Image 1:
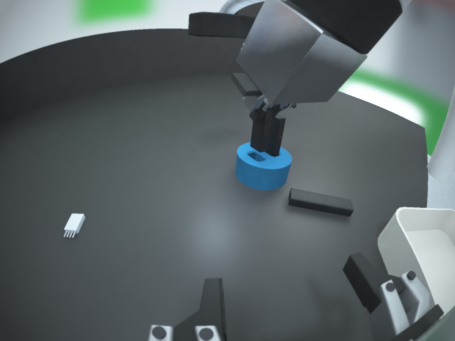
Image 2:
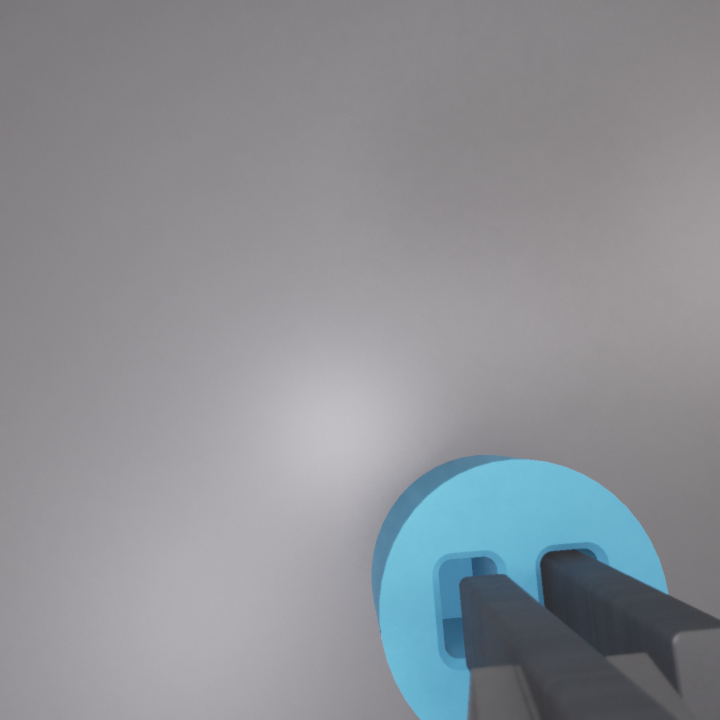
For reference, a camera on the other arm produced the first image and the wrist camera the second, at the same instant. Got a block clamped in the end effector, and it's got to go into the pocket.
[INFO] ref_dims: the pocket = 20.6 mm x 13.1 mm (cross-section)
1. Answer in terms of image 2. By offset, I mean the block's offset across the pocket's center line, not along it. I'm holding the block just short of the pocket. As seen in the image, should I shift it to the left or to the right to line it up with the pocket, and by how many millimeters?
To the left, 0.9 mm
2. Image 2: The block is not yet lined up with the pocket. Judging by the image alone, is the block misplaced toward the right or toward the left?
Toward the right
